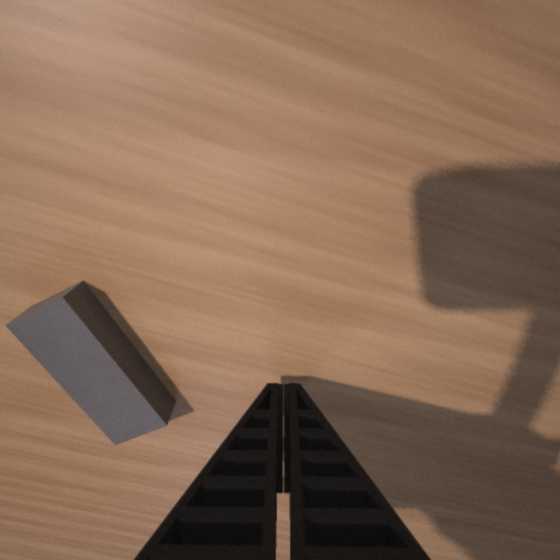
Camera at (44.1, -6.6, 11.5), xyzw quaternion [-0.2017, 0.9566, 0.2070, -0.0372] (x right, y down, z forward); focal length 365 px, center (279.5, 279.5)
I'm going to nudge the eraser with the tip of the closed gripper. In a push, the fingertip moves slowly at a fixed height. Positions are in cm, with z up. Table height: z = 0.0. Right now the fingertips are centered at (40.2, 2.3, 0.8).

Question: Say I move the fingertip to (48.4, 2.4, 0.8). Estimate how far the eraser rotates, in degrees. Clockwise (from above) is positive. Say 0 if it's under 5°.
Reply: -22

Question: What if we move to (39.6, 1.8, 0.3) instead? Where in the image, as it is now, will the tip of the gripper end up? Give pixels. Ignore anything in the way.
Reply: (303, 385)
